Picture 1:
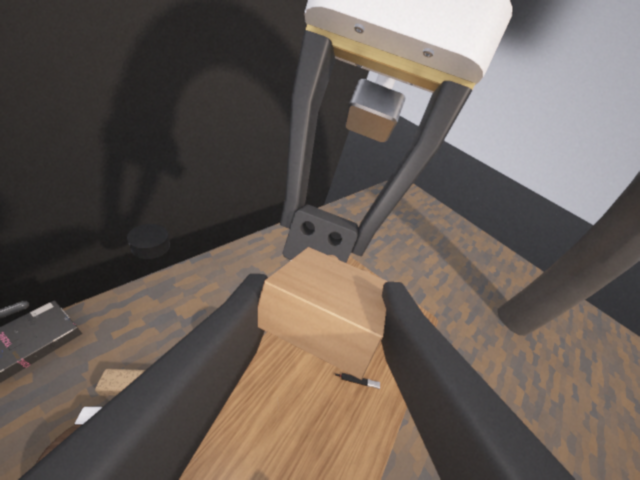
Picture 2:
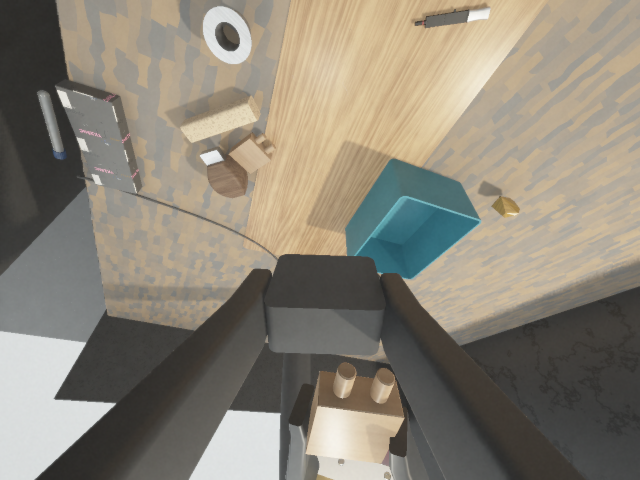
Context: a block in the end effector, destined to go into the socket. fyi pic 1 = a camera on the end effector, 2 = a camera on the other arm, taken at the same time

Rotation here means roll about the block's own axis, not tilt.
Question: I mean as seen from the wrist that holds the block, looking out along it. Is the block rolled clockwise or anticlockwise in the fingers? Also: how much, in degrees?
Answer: Clockwise, 16°
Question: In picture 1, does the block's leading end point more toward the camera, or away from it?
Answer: Away
